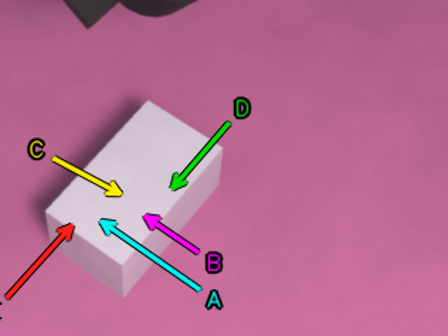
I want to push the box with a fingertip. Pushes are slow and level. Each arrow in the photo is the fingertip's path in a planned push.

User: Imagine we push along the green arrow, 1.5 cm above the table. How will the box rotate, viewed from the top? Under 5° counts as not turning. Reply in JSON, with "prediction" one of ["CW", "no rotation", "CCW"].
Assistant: {"prediction": "CW"}
